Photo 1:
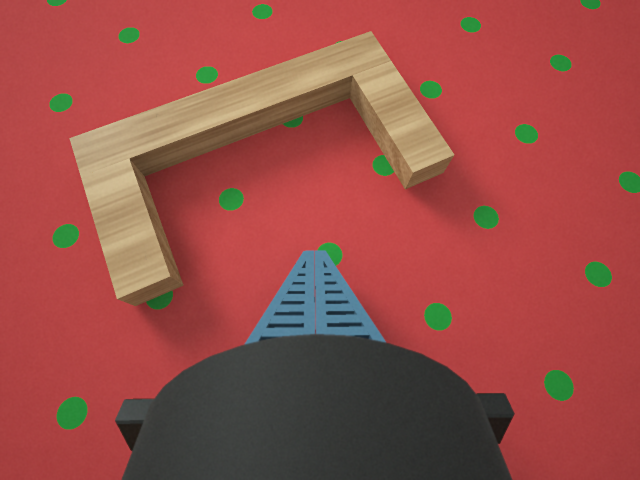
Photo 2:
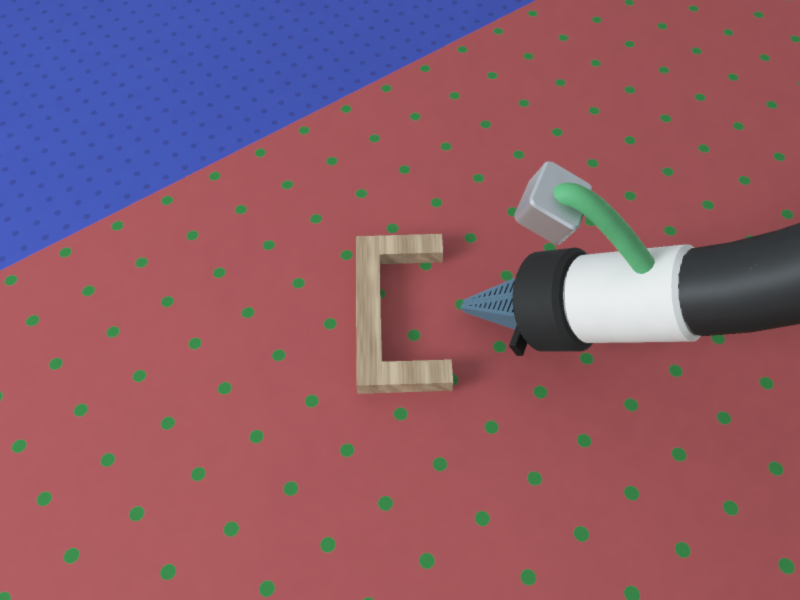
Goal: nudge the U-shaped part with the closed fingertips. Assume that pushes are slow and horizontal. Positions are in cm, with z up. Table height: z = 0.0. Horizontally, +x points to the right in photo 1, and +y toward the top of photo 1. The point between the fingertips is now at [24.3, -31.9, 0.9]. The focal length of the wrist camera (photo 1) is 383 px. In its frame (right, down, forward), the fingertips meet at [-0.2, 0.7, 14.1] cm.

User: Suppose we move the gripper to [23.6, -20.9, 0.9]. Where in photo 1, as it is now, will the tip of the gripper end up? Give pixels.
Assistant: [301, 30]

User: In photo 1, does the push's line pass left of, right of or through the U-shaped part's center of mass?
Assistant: Right of it

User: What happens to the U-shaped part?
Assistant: It slides, and turns counterclockwise by about 25° (seen from above).

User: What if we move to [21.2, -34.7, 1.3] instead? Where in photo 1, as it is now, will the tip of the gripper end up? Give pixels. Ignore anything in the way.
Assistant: [221, 332]
